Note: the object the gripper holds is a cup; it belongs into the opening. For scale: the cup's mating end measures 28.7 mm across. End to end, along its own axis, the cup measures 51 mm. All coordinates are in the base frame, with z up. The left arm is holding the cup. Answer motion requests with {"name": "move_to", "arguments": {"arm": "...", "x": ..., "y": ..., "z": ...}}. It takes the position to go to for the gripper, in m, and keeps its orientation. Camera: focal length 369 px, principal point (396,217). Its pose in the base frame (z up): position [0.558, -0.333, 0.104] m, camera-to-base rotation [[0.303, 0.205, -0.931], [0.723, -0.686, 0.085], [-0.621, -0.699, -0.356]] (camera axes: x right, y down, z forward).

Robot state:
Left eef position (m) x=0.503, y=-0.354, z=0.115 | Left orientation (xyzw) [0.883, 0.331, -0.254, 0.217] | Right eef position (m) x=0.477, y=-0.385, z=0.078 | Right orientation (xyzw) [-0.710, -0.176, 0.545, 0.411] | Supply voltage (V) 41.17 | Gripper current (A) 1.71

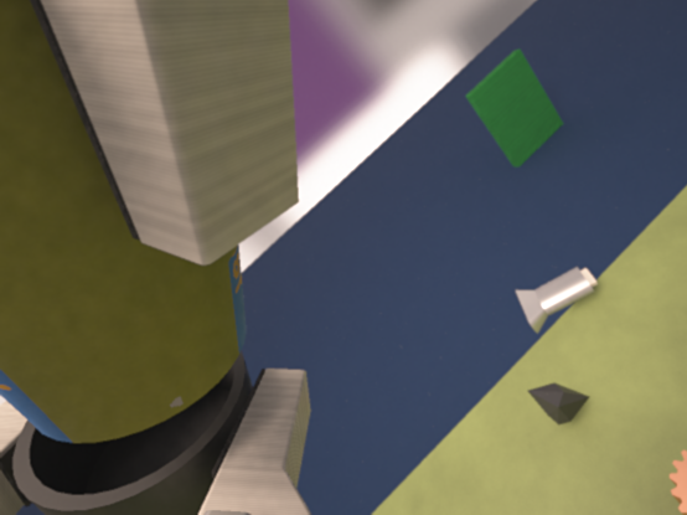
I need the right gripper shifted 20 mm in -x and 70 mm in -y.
{"name": "move_to", "arguments": {"arm": "right", "x": 0.457, "y": -0.455, "z": 0.078}}
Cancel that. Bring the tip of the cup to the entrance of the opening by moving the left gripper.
{"name": "move_to", "arguments": {"arm": "left", "x": 0.495, "y": -0.366, "z": 0.109}}
